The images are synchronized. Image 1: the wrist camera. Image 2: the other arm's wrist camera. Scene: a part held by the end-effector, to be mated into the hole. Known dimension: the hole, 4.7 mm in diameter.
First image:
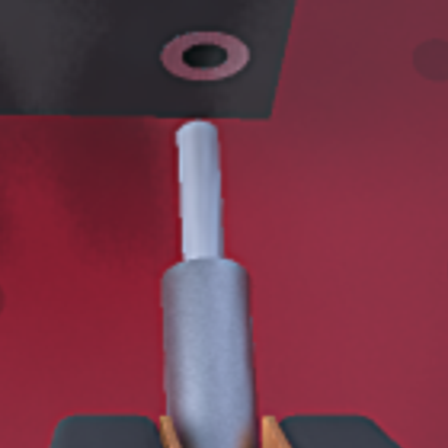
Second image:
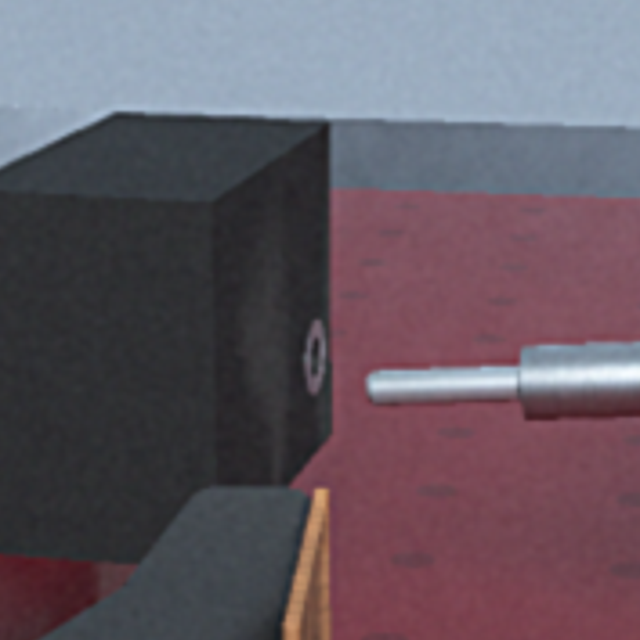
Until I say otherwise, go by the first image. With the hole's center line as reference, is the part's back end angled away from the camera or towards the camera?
Towards
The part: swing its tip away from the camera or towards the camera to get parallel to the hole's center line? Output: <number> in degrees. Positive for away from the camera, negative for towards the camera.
-5.4
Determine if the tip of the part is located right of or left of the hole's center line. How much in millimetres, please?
0.8 mm left
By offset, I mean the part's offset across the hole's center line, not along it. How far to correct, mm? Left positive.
-0.8 mm
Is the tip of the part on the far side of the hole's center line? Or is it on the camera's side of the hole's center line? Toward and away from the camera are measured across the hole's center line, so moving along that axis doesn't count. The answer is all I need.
Far side
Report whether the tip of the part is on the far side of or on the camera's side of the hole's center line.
Far side
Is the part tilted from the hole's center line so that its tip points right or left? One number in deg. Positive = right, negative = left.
-1.8
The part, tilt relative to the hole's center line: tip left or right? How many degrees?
1.8° left
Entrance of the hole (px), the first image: [205, 56]
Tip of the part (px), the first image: [197, 128]
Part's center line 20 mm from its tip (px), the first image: [206, 299]
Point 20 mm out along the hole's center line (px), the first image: [207, 233]
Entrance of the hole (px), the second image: [315, 357]
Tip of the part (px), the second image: [369, 388]
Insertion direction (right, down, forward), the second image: [-0.98, -0.07, 0.18]
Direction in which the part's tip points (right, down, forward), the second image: [-0.98, 0.03, 0.19]
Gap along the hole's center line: 6.5 mm
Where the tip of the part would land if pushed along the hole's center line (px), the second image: [314, 385]
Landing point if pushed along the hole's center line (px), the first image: [196, 73]
